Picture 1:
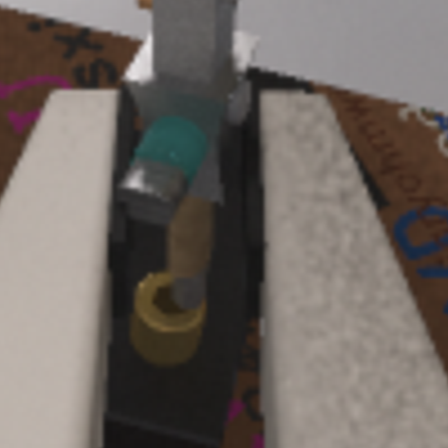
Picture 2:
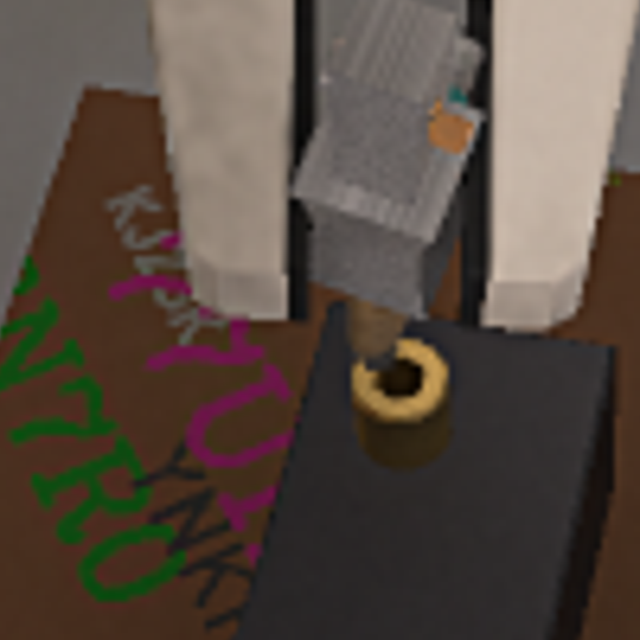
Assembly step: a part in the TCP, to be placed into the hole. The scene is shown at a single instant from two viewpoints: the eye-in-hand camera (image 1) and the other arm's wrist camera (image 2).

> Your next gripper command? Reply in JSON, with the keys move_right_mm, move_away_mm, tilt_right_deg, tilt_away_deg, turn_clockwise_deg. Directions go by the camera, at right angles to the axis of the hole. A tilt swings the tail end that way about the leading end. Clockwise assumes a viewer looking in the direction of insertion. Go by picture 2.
{"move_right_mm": 1.6, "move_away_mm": -1.2, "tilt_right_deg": -4, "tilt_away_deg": 11, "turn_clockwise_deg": -7}
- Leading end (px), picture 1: x=189, y=298
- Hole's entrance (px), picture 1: x=171, y=299
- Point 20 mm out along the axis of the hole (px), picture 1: x=190, y=190
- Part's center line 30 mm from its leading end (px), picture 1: x=193, y=81
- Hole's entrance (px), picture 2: x=399, y=377
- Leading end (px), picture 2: x=376, y=351
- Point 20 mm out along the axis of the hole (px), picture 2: x=382, y=224
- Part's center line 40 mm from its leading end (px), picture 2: x=390, y=99
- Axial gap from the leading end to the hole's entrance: 2 mm
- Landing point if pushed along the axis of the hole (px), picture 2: x=378, y=366
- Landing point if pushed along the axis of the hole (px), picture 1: x=186, y=308
